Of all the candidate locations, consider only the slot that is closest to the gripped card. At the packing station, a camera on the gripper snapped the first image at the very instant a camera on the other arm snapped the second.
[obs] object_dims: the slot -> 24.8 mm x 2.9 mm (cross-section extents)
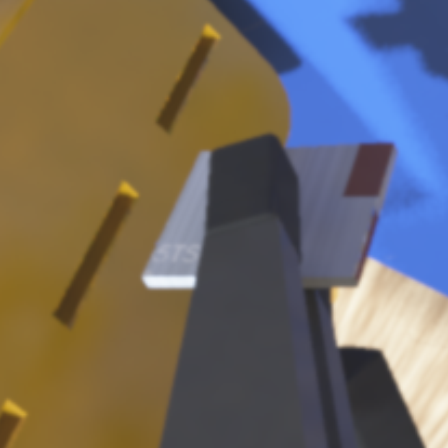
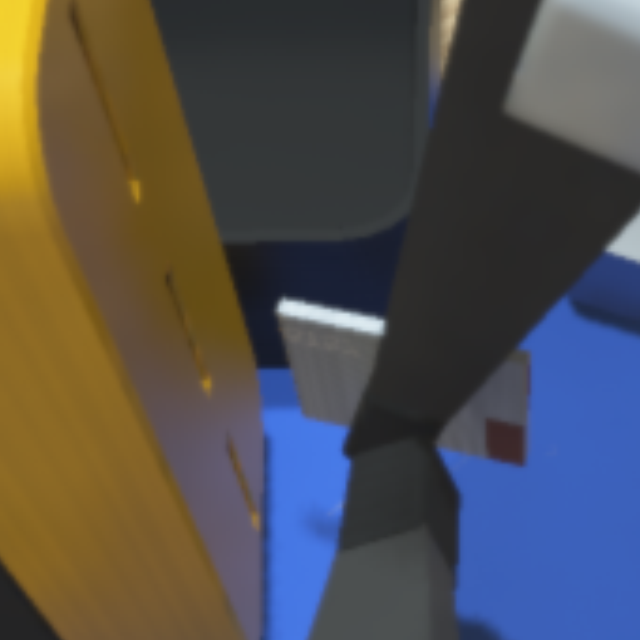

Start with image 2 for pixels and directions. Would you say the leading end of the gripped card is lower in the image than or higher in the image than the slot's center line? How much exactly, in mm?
4.7 mm lower
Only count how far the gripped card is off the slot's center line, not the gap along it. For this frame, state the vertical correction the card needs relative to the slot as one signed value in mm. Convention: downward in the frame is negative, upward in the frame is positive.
+4.7 mm
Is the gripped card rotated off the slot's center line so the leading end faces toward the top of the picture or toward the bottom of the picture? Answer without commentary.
up
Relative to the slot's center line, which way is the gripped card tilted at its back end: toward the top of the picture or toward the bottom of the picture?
down
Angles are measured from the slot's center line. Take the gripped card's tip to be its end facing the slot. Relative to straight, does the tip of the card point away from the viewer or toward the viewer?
away
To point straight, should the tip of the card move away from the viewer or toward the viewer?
toward
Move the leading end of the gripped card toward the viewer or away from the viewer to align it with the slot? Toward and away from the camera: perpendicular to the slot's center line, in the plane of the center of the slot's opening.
toward
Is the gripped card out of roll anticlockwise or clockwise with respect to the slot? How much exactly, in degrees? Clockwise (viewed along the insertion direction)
0.0 deg
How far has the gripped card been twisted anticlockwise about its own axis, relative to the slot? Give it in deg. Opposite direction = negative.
0.0
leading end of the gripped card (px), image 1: [174, 215]
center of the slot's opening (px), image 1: [98, 252]
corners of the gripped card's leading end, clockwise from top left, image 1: [199, 152], [205, 161], [147, 286], [140, 276]
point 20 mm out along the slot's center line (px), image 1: [186, 218]
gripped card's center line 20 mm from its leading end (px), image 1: [297, 212]
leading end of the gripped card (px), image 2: [292, 361]
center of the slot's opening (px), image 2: [189, 333]
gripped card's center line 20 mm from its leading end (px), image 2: [438, 393]
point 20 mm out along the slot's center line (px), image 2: [344, 321]
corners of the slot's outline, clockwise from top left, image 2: [168, 263], [209, 379], [208, 396], [167, 281]
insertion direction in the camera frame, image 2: [-1.00, 0.08, -0.04]
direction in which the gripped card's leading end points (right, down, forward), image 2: [-0.97, -0.21, 0.14]
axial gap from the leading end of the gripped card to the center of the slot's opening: 12.6 mm
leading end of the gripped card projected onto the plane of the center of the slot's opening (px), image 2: [197, 369]
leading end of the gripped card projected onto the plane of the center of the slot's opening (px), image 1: [121, 236]
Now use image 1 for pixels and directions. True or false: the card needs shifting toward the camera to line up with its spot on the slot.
True
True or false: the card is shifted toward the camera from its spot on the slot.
False
